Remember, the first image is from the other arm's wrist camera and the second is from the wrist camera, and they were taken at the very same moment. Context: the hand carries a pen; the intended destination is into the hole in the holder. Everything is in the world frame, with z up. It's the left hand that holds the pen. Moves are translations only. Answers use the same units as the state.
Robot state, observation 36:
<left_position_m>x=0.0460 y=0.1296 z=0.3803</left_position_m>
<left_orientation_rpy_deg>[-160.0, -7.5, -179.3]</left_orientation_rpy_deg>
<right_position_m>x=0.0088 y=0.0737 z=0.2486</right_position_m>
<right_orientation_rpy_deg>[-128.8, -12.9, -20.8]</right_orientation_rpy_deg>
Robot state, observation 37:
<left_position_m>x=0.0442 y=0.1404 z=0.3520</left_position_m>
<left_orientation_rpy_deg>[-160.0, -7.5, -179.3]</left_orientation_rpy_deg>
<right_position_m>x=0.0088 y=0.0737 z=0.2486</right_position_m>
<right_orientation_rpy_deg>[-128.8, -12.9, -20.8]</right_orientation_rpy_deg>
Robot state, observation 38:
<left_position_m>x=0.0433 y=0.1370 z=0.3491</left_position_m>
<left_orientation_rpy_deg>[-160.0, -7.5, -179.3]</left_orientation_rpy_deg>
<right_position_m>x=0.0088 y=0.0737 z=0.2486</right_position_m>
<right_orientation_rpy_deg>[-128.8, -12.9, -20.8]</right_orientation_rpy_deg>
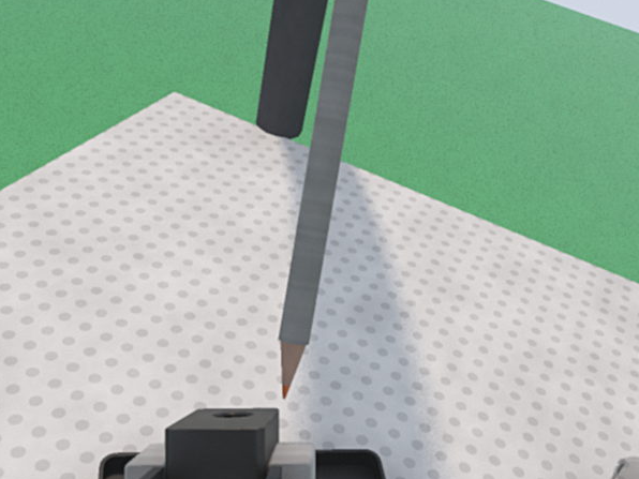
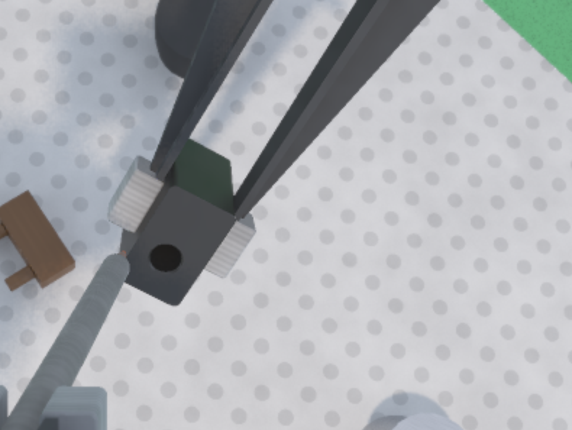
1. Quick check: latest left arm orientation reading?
[-160.0, -7.5, -179.3]
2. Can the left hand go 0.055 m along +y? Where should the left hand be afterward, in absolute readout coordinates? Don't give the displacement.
x=0.0433 y=0.1920 z=0.3491
